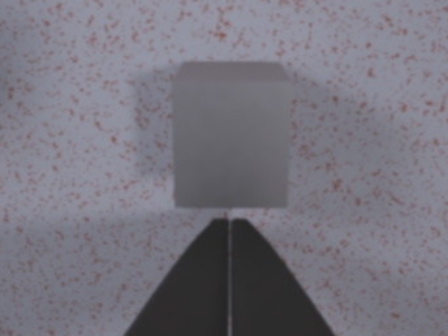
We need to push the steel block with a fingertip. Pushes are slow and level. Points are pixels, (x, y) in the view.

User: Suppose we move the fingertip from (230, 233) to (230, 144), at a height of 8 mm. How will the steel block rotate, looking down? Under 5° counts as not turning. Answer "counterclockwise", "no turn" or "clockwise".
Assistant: no turn
